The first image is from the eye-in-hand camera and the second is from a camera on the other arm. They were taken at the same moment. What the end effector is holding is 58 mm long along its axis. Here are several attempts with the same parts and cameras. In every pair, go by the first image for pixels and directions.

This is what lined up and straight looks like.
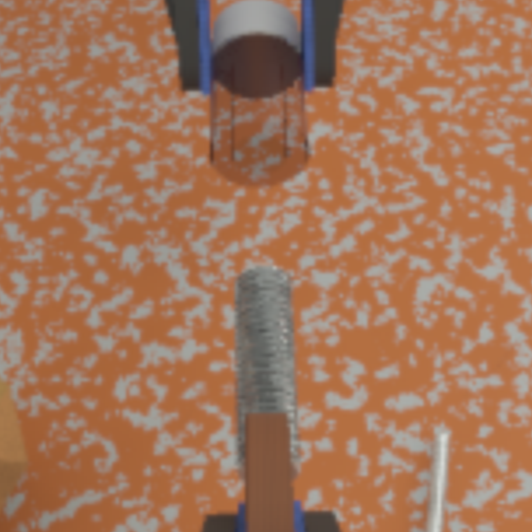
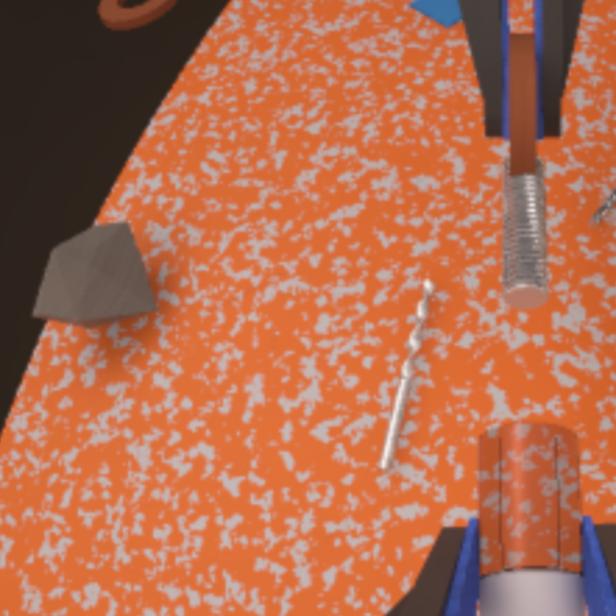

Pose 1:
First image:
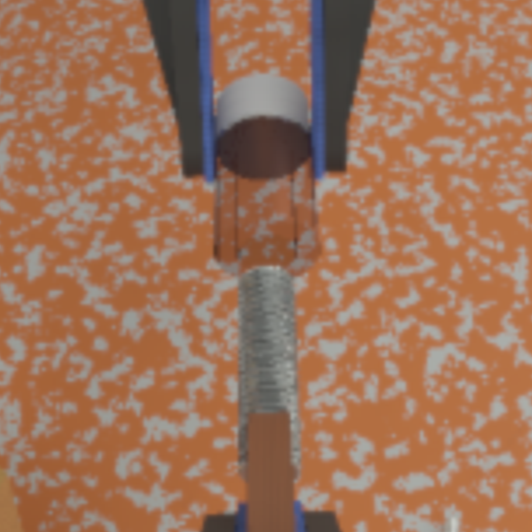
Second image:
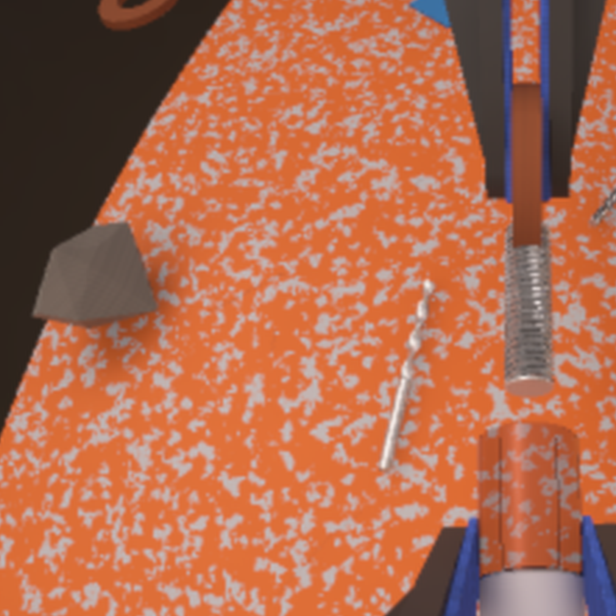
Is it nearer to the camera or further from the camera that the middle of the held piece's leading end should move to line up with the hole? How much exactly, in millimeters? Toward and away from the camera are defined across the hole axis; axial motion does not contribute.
further, 2.5 mm
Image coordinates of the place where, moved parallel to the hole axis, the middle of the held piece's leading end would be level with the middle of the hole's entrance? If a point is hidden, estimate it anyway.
(265, 242)

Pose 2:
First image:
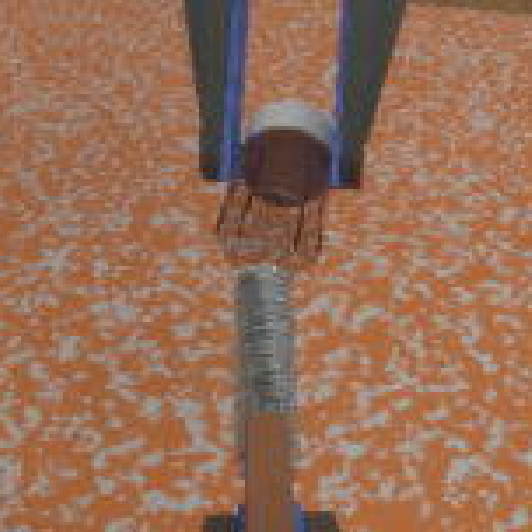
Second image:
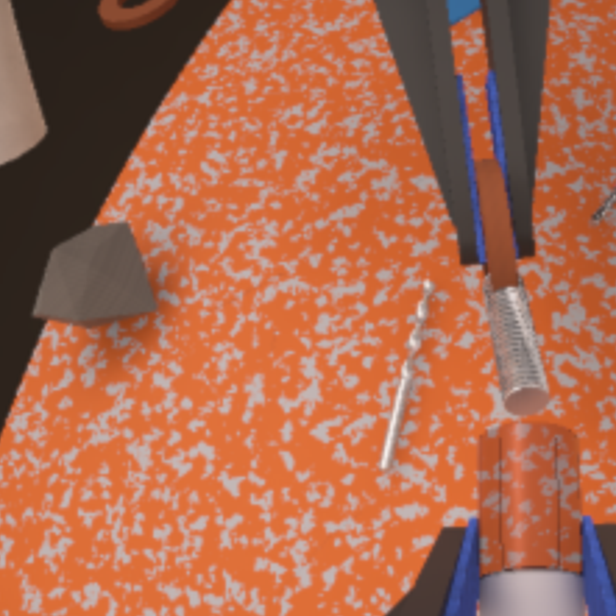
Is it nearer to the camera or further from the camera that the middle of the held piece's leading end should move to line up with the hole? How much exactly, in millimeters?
nearer, 2.7 mm
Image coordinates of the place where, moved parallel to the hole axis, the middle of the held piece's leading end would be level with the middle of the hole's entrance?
(269, 253)

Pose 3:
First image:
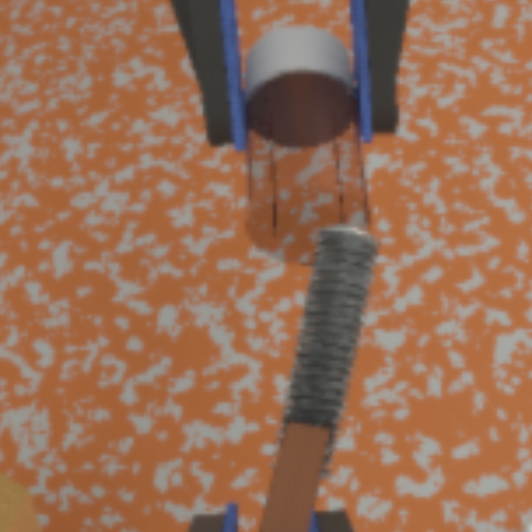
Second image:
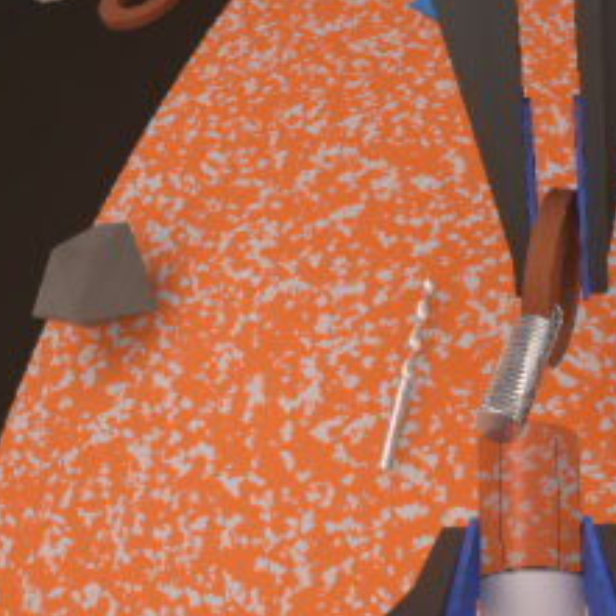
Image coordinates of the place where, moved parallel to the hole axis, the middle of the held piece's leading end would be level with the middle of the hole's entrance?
(348, 225)

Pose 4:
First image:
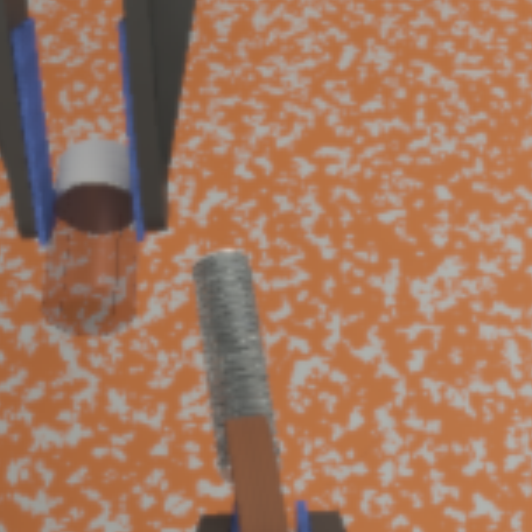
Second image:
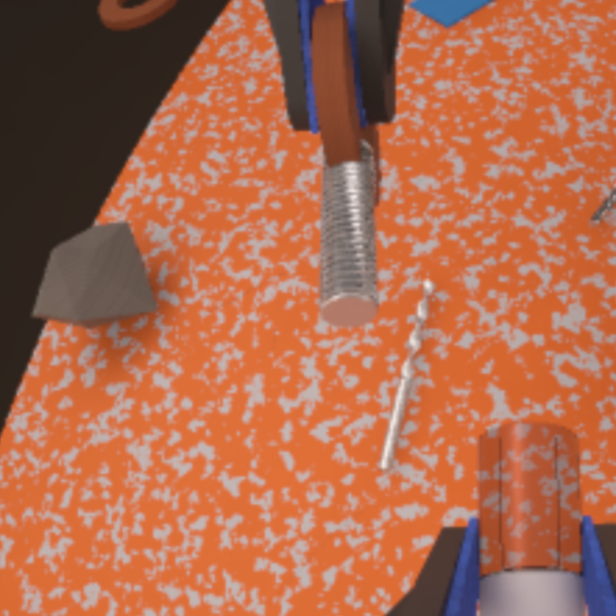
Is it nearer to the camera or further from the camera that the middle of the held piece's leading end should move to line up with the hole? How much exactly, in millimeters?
further, 28.2 mm
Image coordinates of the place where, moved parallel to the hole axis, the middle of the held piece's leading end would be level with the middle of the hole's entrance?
(220, 211)
